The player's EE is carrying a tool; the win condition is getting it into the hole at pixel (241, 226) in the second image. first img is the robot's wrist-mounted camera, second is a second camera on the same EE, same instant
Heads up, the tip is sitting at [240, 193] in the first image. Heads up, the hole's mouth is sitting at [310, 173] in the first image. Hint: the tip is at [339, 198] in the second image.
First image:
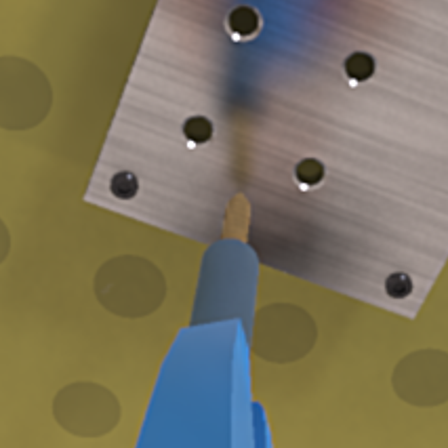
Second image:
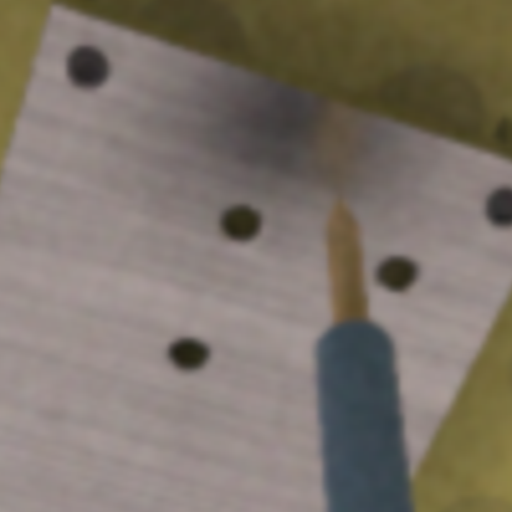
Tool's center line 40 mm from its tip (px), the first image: [224, 301]
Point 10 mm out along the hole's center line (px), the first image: [311, 201]
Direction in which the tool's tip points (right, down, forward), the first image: [0.06, -0.50, 0.86]
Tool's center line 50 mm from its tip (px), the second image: [368, 495]
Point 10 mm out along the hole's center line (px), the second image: [240, 273]
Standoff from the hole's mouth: 0.2 mm
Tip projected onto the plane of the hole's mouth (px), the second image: [339, 197]
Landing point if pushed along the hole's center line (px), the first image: [240, 193]
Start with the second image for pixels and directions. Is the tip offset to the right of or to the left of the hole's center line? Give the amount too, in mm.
Right, 11.5 mm
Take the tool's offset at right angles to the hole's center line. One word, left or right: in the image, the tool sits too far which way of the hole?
right
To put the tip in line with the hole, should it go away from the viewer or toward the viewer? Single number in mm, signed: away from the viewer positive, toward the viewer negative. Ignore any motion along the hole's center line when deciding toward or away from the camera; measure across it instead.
3.9
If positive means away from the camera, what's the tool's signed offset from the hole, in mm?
-3.9 mm
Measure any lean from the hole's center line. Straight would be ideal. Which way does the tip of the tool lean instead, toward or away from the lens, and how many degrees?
Toward the lens, 4°
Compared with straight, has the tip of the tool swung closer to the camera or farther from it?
closer
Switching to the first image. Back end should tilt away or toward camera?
away
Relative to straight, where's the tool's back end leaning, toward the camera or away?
It's leaning toward the camera.
